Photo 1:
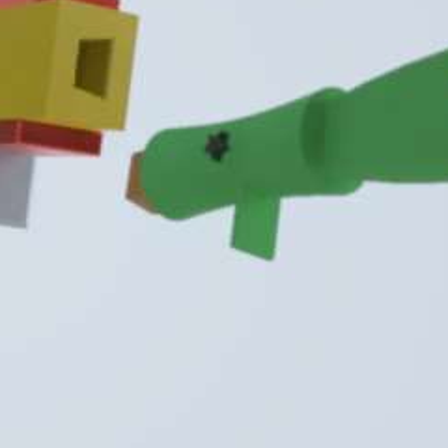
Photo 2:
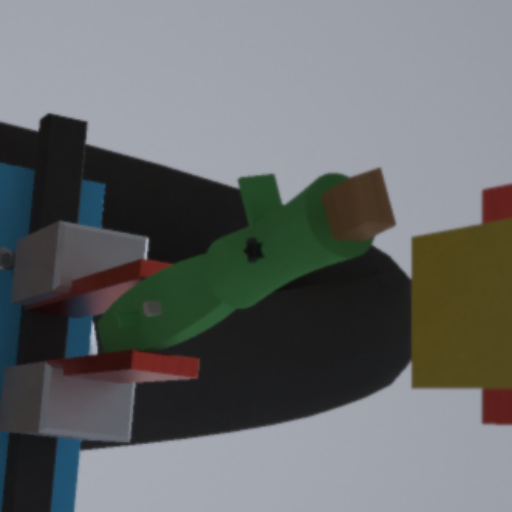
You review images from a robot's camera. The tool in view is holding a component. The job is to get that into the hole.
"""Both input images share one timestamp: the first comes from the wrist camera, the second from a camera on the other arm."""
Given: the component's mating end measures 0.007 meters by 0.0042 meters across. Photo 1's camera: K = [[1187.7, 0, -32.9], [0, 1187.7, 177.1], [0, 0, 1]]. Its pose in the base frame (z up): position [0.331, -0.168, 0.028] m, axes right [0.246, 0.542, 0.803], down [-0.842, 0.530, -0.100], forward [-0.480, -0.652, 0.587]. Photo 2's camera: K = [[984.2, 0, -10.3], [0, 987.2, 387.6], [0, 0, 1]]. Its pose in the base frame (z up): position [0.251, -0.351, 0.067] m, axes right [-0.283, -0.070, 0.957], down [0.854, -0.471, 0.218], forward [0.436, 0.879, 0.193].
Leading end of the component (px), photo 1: (141, 181)
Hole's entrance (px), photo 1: (93, 65)
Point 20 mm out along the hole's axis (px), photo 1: (192, 56)
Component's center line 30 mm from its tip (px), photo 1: (344, 139)
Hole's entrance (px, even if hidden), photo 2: (457, 314)
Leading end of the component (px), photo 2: (374, 197)
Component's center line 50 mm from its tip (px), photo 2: (165, 309)
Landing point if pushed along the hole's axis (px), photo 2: (462, 175)
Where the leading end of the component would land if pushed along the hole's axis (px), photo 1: (84, 177)
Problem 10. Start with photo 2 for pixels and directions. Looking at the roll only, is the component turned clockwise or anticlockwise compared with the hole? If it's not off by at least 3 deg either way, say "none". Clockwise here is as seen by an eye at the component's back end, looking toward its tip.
Clockwise
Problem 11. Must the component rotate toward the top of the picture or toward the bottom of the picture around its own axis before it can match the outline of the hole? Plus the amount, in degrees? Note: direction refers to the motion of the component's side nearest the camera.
Up, 9.2 deg
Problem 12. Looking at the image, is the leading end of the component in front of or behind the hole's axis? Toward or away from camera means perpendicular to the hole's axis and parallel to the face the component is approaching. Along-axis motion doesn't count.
Behind
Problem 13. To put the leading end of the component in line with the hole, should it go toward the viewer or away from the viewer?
Toward
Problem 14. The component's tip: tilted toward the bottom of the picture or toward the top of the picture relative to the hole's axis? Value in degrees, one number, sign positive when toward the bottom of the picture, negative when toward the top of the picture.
-10.7
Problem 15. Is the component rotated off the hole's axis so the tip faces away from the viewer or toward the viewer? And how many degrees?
Toward, 1.3 deg
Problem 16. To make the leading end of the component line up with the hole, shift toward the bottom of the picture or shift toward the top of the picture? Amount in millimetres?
Down, 13.7 mm
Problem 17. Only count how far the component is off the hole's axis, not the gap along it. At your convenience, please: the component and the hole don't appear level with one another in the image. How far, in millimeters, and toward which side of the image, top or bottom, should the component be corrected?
Toward the bottom, 13.7 mm
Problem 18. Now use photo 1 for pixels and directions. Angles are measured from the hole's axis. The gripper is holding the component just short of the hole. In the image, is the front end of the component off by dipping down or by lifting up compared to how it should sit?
down
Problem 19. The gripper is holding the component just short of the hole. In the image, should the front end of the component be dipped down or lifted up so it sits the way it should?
up
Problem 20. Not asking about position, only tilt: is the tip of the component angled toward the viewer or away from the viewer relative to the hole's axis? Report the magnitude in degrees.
Toward, 4.8 deg
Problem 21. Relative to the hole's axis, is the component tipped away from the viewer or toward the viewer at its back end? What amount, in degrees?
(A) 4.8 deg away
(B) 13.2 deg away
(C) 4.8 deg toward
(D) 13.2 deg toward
A
